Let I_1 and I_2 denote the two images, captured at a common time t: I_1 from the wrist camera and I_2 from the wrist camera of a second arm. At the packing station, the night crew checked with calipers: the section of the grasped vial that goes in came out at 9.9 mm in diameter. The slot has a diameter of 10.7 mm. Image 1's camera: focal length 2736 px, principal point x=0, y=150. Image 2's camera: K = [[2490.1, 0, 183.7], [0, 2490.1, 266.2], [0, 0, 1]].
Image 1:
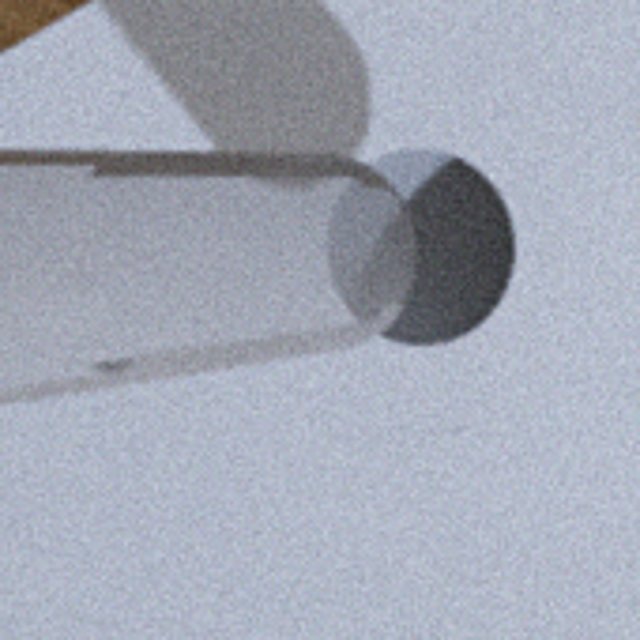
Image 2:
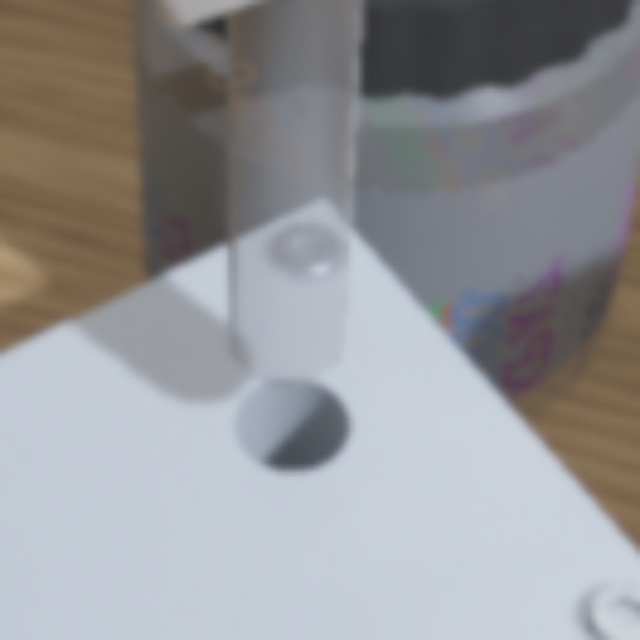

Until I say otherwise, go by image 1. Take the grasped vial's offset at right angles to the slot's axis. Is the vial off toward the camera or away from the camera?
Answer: away from the camera
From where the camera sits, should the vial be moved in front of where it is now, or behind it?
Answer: in front
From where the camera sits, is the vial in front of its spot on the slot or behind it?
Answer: behind
